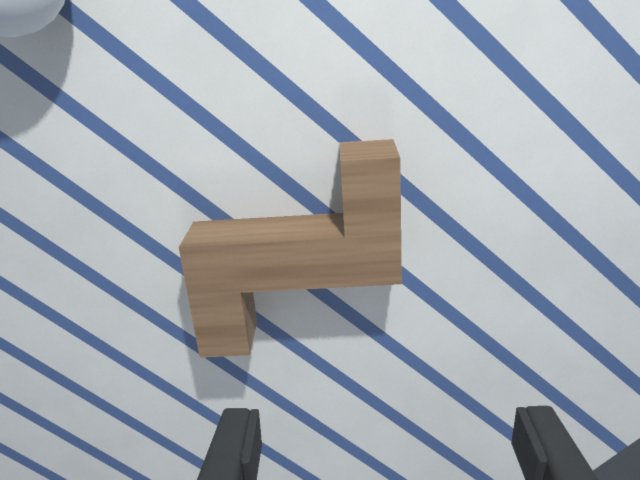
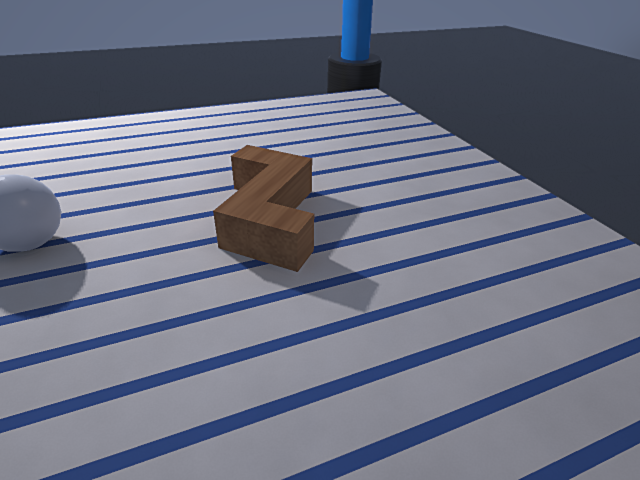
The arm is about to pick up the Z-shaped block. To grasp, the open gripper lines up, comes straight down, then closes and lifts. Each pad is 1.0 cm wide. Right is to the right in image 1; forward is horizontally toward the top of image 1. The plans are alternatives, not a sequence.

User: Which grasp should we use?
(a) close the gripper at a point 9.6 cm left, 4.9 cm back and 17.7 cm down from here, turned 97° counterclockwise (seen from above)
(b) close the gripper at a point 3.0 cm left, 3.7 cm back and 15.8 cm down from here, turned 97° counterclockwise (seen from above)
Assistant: (b)
